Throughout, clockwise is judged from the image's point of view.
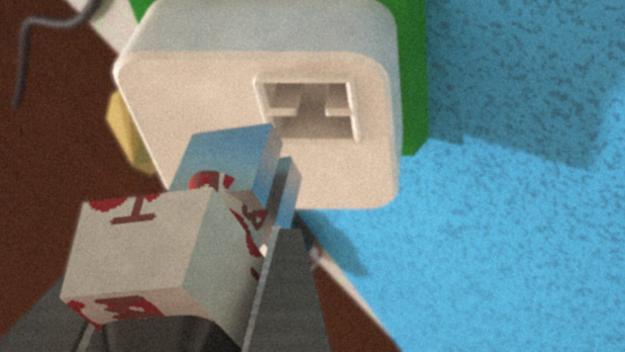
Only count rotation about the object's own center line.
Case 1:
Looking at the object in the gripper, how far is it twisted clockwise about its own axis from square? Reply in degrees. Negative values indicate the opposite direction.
-12
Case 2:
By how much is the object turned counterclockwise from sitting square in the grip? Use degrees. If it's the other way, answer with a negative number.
12
